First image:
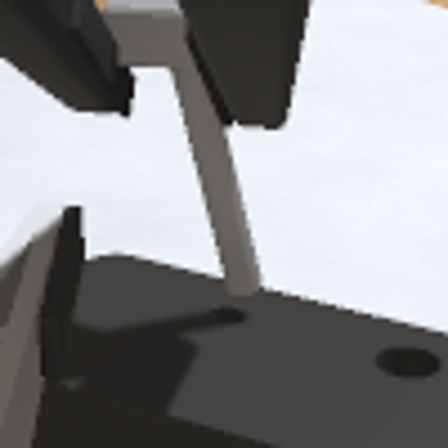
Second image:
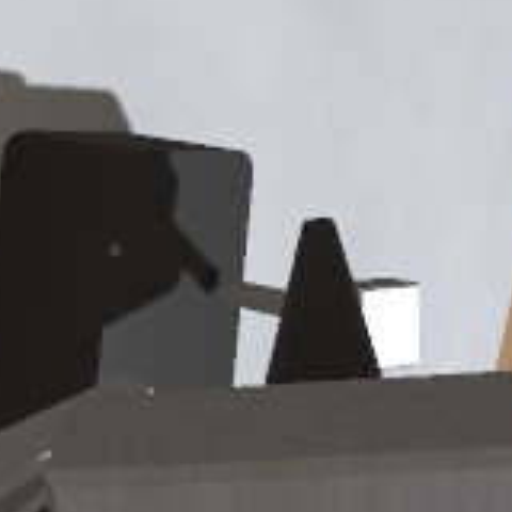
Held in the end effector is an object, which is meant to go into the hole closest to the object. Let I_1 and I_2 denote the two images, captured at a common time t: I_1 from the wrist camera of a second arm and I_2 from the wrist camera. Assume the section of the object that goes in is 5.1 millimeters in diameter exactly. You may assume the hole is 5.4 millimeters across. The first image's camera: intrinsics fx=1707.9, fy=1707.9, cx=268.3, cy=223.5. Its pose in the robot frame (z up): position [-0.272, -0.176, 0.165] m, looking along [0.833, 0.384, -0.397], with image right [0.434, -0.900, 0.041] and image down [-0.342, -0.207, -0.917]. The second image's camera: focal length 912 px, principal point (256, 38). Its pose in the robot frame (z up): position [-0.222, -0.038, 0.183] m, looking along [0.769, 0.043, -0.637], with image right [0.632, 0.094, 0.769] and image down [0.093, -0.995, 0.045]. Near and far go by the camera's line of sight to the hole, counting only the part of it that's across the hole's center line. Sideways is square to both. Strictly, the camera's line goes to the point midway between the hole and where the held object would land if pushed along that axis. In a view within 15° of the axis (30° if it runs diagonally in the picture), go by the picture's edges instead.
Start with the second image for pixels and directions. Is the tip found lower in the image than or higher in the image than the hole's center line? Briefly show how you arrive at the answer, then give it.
Tip at (230, 292), hole at (210, 278)
Gap along the axis ≈ 4.7 mm
Pushed straight in, it lands at (214, 287)
Its miss has a component of 7.3 px down in the image
Scale that way ≈ 4.96 px/mm
Offset = 7.3 / 4.96 = 1.5 mm
Answer: lower
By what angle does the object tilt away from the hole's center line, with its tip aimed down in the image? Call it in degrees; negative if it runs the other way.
2
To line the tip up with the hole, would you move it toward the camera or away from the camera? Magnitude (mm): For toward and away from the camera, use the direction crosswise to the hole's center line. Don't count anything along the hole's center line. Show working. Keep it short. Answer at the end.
The second image: tip at (230, 292), hole at (210, 278)
The first image: tip at (244, 285), hole at (226, 315)
Let g be the gap along the axis, d the offset away from the second image's camera, and s the offset downward in the second image
s ≈ 1.5 mm
In the second image it looks 4.8 mm out along the axis: 0.77 g + 0.64 d = 4.8
In the first image it looks 2.4 mm across the axis (right is positive): 0.68 d + 0.73 s = 2.4
Solving: g = 4.6 mm, d = 1.9 mm
Answer: 1.9 mm toward
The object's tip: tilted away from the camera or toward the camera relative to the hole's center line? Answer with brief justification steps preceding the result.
If it were straight, the object would be seen about 52° from end-on
It's seen about 34° from end-on
Its back end leans 52 - 34 = 18° toward the camera, so its tip points away from the camera
Answer: away
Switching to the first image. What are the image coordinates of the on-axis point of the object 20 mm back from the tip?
(215, 167)
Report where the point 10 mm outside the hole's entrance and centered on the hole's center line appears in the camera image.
(228, 251)
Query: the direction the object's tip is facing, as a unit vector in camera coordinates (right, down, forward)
[0.19, 0.81, 0.56]
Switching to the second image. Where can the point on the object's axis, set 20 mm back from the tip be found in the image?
(289, 304)
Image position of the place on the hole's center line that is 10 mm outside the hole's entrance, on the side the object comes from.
(247, 289)
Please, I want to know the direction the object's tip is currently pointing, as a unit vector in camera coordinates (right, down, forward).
[-0.57, 0.11, 0.81]
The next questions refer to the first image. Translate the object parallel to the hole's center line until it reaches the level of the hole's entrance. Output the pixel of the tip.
(243, 314)
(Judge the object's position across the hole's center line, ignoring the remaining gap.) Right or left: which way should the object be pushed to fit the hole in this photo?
It should be pushed to the left.
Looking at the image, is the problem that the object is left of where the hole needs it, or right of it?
It's right of it.
